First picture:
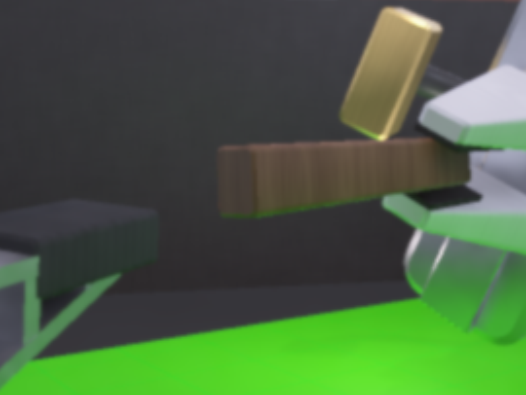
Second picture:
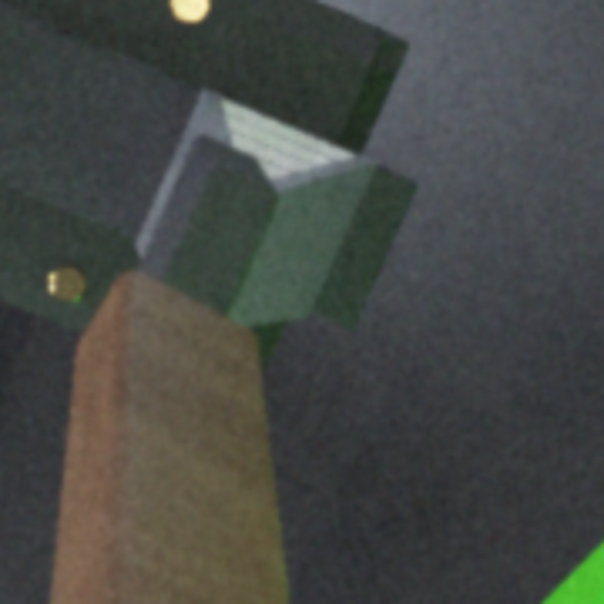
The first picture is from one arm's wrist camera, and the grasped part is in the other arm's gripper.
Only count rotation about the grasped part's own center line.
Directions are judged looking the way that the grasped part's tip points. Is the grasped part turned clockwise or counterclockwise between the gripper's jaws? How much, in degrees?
clockwise, 29°
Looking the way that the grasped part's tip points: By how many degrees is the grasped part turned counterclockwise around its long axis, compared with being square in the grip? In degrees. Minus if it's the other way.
-29
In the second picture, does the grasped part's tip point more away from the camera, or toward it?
away
